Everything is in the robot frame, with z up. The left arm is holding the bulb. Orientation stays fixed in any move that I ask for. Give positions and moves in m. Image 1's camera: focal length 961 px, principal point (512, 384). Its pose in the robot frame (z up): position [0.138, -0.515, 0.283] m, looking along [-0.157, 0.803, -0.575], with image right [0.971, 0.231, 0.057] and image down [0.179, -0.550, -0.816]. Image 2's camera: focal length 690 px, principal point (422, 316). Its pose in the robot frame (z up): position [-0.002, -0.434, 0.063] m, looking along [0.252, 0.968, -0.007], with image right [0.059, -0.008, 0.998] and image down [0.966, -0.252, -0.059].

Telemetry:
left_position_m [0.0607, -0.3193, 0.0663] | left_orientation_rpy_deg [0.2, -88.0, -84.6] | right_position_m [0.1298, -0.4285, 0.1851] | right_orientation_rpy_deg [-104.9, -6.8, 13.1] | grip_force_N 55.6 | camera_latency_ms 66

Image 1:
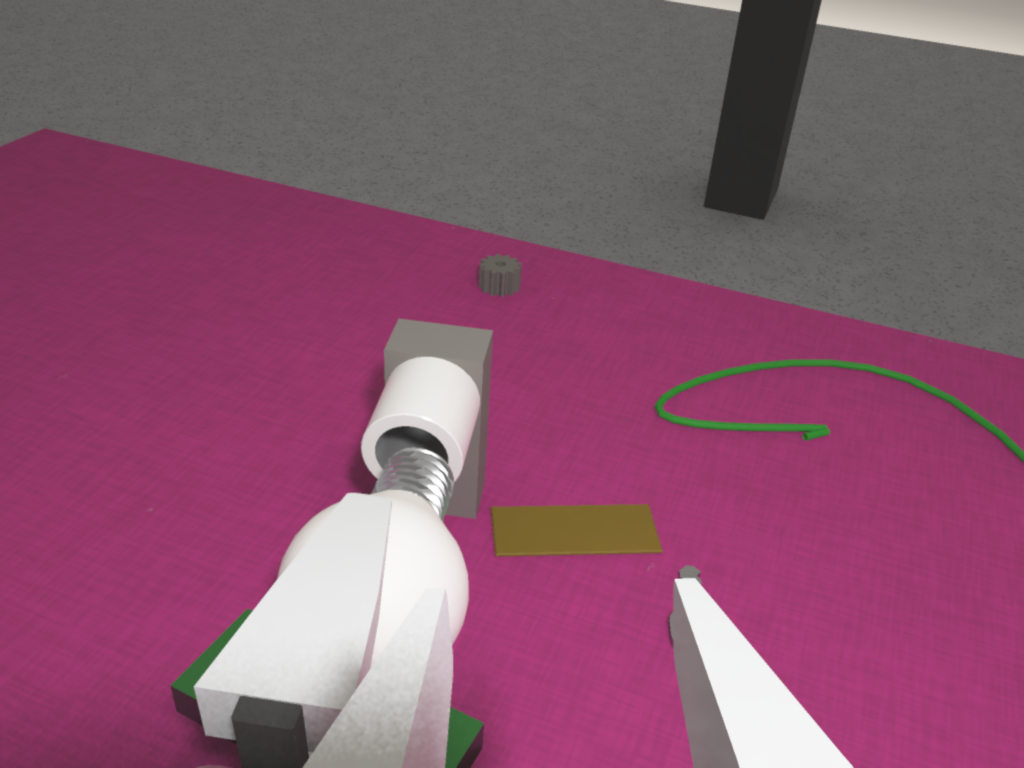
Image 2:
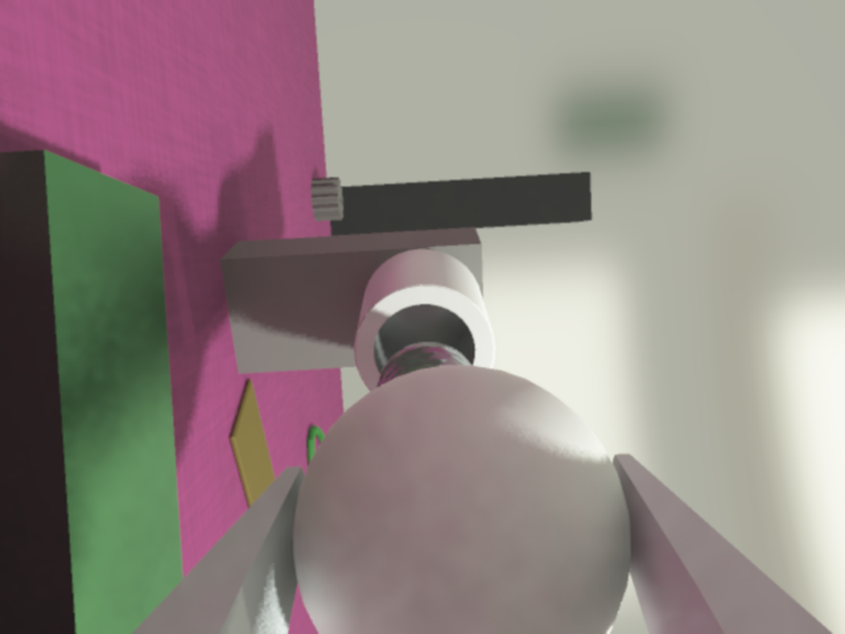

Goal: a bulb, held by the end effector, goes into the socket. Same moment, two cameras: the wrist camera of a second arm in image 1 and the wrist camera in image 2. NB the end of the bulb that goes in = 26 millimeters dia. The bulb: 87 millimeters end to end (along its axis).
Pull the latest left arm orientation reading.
[0.2, -88.0, -84.6]

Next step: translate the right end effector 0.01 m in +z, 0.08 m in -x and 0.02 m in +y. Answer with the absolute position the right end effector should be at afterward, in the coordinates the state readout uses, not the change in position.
[0.0498, -0.4085, 0.1951]

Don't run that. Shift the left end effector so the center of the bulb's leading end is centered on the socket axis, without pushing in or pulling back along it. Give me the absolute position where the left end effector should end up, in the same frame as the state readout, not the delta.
[0.0555, -0.3198, 0.0662]
